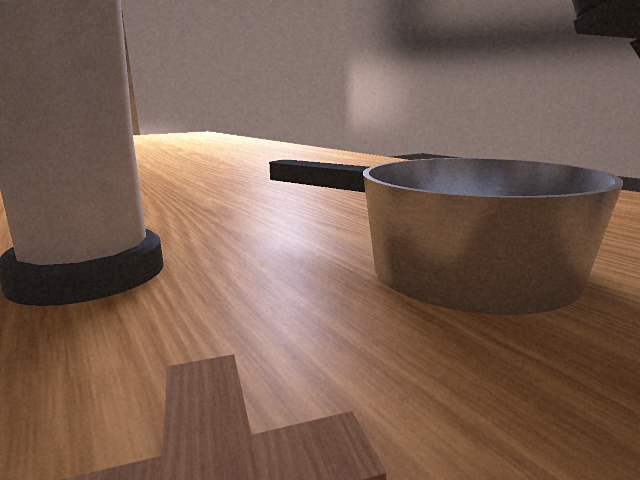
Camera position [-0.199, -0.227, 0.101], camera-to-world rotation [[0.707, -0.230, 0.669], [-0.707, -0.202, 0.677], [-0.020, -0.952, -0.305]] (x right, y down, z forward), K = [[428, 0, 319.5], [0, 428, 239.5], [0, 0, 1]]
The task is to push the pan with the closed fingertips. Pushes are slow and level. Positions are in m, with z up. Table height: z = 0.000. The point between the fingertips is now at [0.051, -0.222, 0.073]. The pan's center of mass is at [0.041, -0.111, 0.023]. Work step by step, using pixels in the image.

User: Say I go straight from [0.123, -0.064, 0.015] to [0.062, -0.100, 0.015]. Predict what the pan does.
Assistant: Center of mass: [465, 232]
Path: [457, 208] to [462, 233]
The line of the push goes through the center of mass.
That leaves almost no lever to turn it.
Answer: It slides along with almost no turn.
